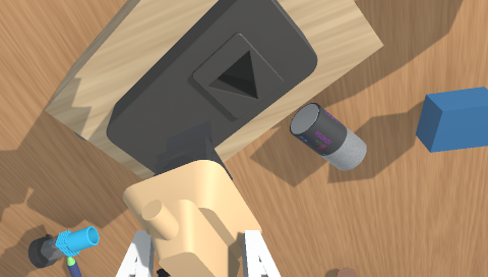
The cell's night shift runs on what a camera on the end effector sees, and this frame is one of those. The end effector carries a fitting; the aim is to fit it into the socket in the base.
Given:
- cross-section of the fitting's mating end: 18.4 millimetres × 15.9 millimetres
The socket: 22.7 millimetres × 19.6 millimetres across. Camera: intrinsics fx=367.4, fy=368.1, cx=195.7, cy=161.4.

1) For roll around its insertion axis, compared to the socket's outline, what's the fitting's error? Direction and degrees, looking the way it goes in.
Clockwise 17.7°
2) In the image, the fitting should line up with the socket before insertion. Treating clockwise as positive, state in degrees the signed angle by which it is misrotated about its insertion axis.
+17.7°
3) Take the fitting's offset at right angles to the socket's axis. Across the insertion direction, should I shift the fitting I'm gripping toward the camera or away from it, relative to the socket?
I should shift it toward the camera.
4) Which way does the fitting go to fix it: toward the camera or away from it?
Toward the camera, 7.8 mm.
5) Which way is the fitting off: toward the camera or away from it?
Away from the camera, 7.8 mm.
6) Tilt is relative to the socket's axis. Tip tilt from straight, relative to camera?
3.4° toward the camera.
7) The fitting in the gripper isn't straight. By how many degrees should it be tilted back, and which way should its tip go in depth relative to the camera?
3.4°, tip away from the camera
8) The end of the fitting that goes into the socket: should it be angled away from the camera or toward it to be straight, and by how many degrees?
Away from the camera, 3.4°
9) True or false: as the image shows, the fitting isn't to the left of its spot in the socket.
False
